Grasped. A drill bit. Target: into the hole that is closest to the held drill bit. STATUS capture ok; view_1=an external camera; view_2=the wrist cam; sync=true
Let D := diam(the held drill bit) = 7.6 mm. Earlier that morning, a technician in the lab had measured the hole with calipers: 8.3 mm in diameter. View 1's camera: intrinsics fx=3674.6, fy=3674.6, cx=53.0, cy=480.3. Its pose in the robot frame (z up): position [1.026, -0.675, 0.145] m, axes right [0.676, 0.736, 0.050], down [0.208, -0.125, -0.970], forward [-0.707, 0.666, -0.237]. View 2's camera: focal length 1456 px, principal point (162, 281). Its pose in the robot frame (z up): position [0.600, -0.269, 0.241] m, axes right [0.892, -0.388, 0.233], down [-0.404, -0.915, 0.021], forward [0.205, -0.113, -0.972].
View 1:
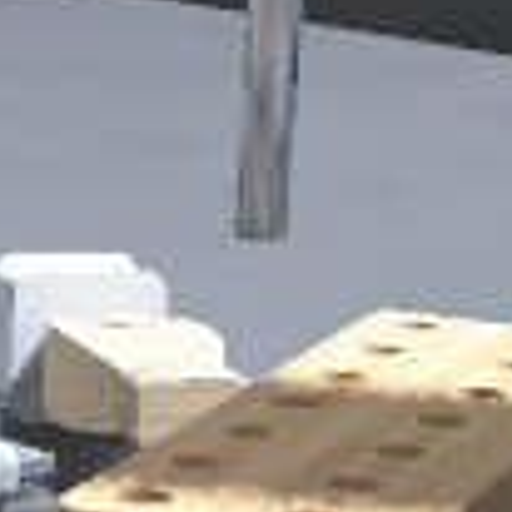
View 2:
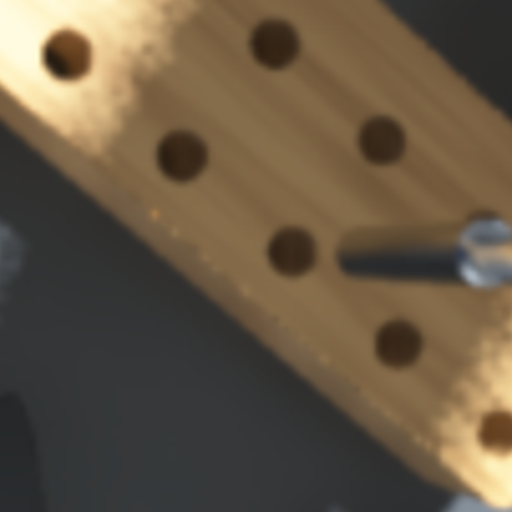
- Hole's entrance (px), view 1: (248, 431)
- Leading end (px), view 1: (260, 237)
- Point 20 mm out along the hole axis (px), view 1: (257, 295)
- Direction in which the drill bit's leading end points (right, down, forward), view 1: [-0.05, 0.97, 0.24]
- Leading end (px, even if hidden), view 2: (359, 253)
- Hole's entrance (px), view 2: (292, 252)
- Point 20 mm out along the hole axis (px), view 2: (337, 252)
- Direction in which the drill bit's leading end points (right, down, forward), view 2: [-0.23, -0.02, 0.97]
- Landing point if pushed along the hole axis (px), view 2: (292, 253)
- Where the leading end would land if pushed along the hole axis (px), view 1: (247, 431)
